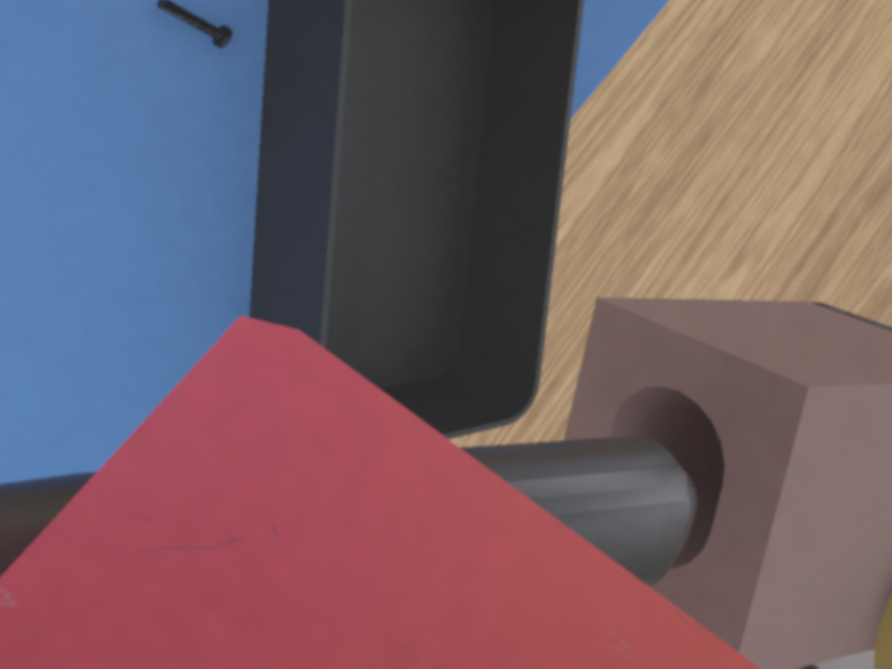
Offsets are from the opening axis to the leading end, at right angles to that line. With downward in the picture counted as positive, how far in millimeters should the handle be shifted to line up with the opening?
-3 mm

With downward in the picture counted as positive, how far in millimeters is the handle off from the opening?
+3 mm

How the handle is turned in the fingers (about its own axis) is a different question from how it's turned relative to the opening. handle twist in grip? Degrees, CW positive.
-6°

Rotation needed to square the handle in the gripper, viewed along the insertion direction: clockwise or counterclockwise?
Clockwise

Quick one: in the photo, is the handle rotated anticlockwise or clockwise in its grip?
It's rotated anticlockwise in its grip.

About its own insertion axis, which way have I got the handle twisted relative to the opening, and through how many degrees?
Clockwise, through 3 degrees.

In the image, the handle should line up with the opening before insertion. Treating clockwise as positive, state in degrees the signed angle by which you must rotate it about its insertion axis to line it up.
-3°

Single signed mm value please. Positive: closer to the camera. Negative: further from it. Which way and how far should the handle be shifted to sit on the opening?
-6

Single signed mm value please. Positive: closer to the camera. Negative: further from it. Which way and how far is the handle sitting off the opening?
6

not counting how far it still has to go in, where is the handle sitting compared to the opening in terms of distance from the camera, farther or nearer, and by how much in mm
nearer, 6 mm
